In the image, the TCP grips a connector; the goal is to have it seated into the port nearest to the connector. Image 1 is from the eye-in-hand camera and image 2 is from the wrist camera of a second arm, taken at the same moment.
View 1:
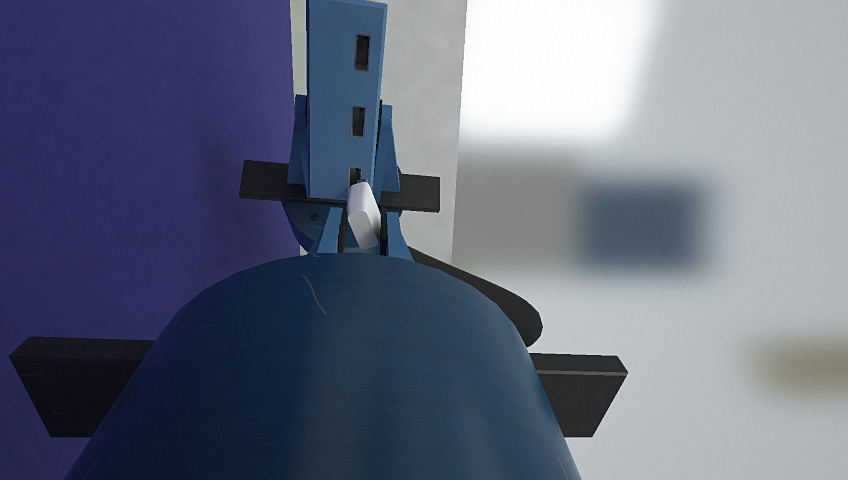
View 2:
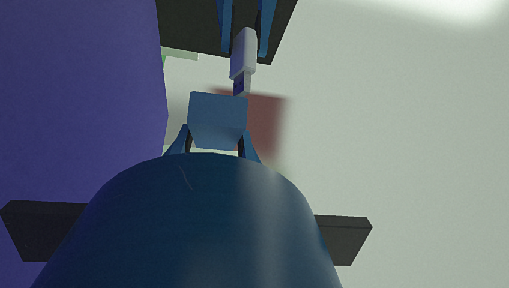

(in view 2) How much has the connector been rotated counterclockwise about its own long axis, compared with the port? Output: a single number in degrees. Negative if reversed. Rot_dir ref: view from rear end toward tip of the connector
23.5

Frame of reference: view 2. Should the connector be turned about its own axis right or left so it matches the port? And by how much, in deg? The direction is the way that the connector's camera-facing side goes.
Left, 23.5°

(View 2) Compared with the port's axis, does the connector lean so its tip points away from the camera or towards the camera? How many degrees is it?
Towards, 1.4°

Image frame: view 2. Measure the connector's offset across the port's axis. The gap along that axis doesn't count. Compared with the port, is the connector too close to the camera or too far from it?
Too close

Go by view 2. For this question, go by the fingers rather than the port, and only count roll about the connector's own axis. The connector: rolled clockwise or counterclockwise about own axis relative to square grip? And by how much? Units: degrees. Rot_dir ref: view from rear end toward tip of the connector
Counterclockwise, 23.5°

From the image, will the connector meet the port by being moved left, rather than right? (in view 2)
Yes

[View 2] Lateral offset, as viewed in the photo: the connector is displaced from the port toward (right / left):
Right
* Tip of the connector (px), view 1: (366, 190)
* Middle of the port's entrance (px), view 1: (354, 180)
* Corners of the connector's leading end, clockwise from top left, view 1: (356, 180), (366, 177), (375, 200), (365, 203)
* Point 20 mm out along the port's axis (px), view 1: (353, 200)
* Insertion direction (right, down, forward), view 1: [-0.11, -0.53, 0.84]
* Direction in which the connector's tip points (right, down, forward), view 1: [-0.09, -0.51, 0.86]
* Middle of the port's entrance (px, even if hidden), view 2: (230, 102)
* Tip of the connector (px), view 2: (241, 95)
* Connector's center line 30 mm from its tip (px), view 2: (243, 46)
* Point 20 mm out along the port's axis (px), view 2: (233, 68)
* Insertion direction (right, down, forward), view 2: [-0.06, 0.98, -0.18]
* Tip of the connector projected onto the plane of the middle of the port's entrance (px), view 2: (240, 101)
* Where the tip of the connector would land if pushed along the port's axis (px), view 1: (366, 187)
